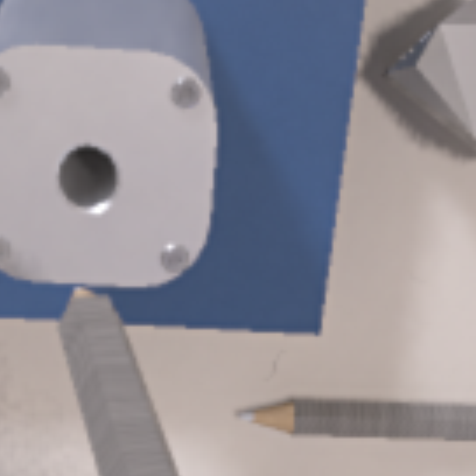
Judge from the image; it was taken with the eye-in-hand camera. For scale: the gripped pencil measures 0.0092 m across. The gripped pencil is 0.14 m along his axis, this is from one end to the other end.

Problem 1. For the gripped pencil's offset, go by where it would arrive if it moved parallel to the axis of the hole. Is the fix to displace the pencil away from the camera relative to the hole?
No

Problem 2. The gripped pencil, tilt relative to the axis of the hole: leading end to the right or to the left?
Left

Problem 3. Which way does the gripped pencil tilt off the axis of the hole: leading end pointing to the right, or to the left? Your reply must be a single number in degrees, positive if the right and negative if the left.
-9

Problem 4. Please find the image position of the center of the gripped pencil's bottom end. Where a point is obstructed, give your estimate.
(78, 290)

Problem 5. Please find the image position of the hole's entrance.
(87, 178)

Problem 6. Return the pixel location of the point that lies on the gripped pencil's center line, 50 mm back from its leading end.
(129, 444)

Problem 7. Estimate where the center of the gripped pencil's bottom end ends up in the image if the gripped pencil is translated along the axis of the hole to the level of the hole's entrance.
(87, 199)
